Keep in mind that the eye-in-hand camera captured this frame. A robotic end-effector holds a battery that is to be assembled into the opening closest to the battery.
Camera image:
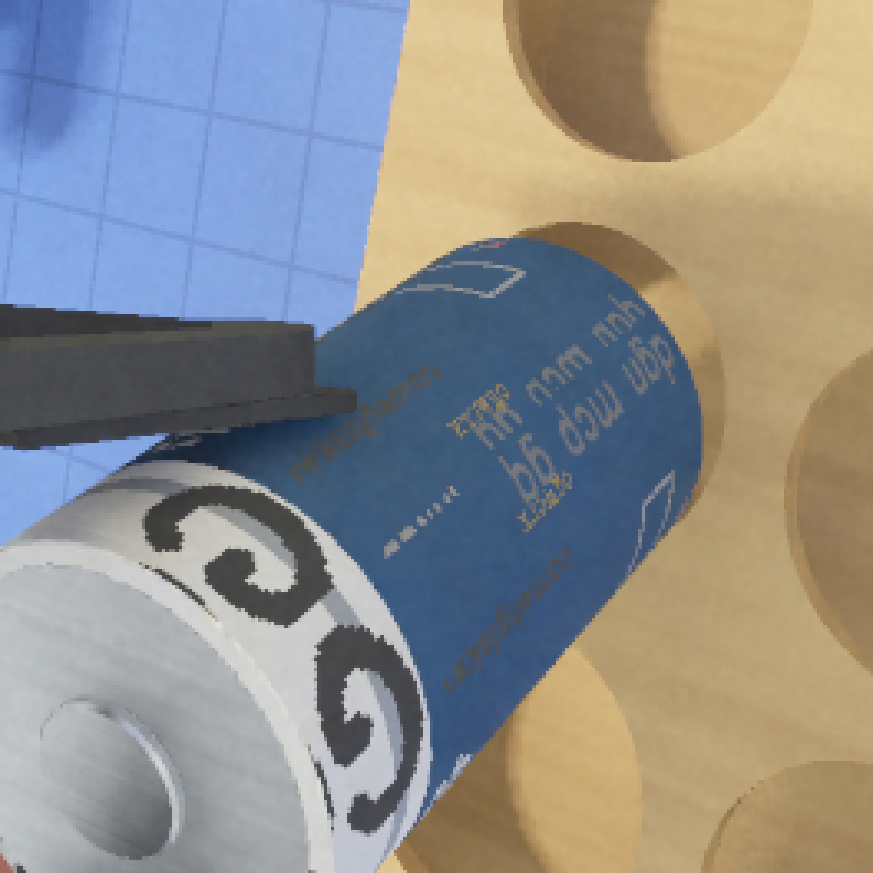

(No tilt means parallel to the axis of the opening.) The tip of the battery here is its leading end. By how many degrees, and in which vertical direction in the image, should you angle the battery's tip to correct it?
17° down
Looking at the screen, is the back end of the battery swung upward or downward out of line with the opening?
downward
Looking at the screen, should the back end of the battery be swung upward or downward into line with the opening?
upward
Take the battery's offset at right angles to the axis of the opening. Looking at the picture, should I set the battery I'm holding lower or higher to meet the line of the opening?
higher
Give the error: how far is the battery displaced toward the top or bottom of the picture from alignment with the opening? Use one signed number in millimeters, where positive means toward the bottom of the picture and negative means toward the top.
+0.6 mm
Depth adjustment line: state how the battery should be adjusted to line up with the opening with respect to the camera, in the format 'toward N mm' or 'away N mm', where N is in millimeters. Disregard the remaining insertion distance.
away 3.5 mm
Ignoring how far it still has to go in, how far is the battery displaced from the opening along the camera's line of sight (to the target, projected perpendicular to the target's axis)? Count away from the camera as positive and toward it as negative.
-3.5 mm
